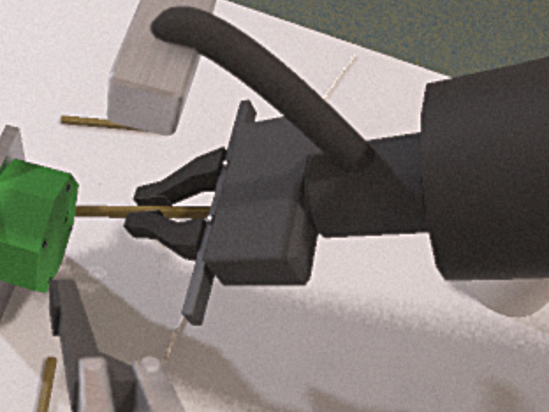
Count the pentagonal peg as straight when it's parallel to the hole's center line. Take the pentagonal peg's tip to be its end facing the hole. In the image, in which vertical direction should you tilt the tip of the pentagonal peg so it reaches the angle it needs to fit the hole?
Up
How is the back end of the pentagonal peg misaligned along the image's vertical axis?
Tilted up
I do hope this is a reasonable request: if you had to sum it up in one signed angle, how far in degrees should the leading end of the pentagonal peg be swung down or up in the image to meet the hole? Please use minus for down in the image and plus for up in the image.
+14.3°
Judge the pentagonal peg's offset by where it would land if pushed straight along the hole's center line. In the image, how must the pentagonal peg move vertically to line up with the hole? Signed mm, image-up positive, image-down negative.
-4 mm
